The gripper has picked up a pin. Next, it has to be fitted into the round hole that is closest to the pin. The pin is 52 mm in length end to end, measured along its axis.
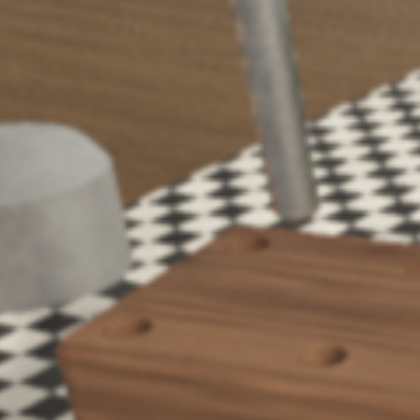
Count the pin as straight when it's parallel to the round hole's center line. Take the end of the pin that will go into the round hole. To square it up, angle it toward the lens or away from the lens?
Toward the lens
